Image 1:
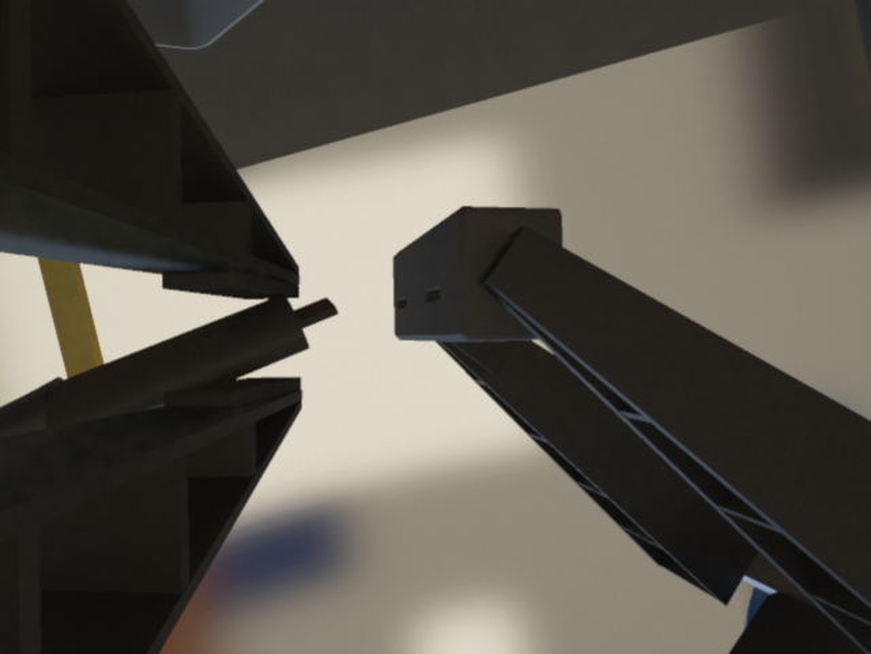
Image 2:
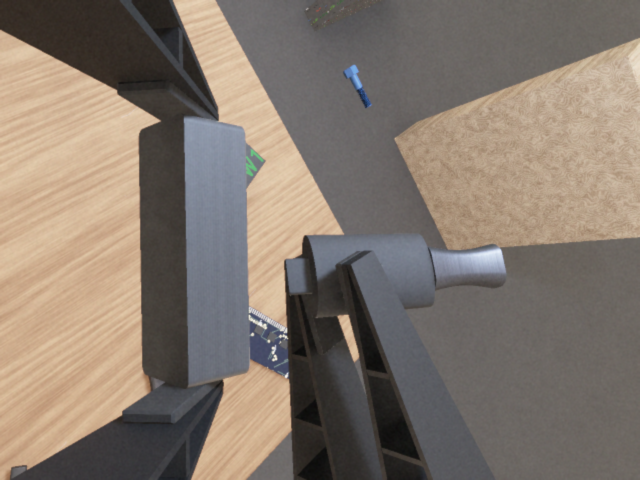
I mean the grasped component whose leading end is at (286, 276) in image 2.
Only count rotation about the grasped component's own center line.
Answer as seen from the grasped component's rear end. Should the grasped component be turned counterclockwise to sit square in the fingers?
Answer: Yes
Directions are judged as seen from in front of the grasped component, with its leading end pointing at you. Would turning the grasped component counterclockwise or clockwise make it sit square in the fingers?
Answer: Clockwise
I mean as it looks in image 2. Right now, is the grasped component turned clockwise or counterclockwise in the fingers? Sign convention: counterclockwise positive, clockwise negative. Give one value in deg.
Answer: 15
